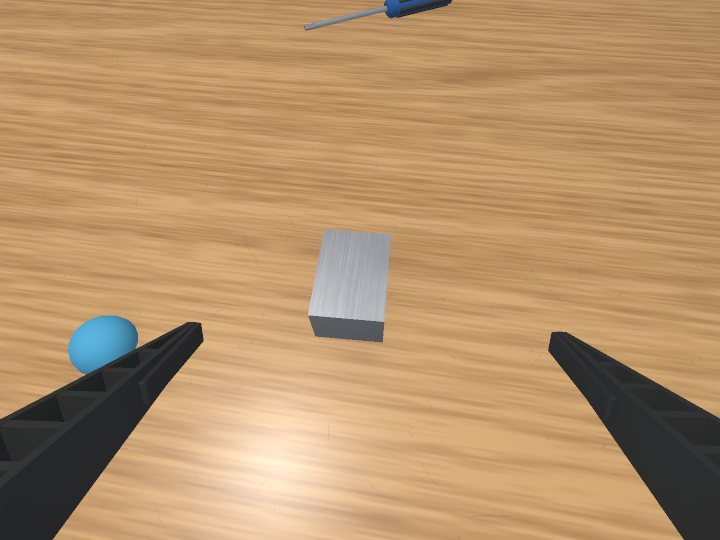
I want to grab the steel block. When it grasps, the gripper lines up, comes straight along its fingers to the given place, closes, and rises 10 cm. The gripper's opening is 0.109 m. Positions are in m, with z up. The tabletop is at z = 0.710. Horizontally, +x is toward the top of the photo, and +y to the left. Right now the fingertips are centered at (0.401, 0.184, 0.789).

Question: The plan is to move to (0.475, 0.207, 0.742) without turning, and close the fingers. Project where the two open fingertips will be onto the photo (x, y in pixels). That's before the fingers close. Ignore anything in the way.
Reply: (222, 233) and (430, 236)

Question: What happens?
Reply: The fingers miss it, and close on air.

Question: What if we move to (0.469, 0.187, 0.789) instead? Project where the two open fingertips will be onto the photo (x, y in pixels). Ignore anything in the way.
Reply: (229, 176) and (498, 179)

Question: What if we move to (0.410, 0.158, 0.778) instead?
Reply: (293, 321) and (606, 329)
